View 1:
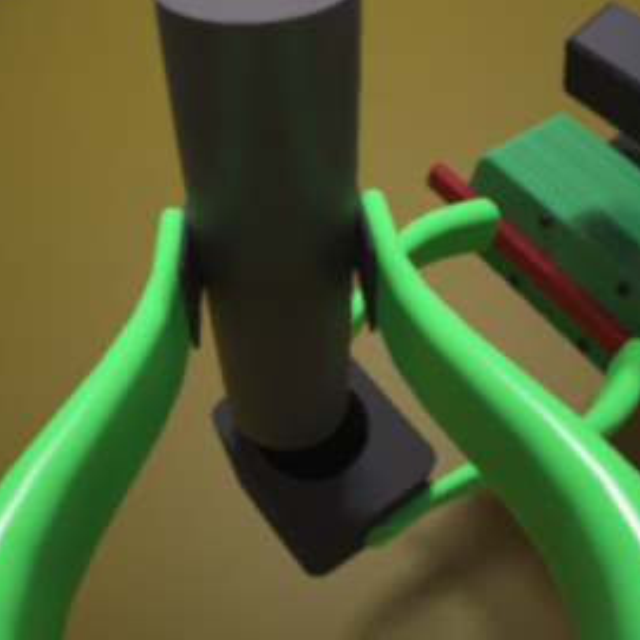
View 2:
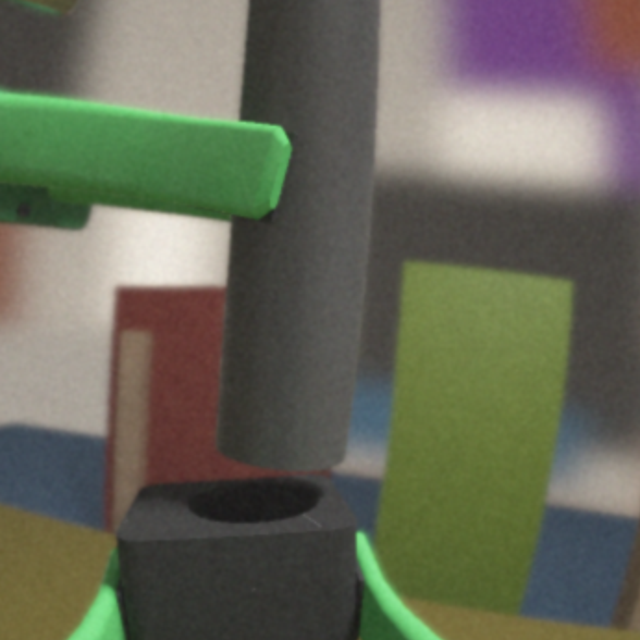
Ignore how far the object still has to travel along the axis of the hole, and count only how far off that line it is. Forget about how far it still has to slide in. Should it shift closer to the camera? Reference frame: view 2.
Yes
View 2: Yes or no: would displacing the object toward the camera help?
Yes
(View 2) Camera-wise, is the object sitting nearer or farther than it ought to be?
farther
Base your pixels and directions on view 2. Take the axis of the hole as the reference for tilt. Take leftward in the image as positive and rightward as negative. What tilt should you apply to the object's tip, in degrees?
-7.6°
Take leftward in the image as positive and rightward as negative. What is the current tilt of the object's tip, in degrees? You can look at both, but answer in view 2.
7.6°
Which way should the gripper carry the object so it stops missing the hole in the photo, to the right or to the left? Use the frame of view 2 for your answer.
It should carry it to the left.
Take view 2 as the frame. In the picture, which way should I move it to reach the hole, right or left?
left
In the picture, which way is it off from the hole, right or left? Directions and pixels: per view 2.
right
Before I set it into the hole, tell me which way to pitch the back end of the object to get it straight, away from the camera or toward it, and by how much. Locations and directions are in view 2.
Away from the camera by 4.7°
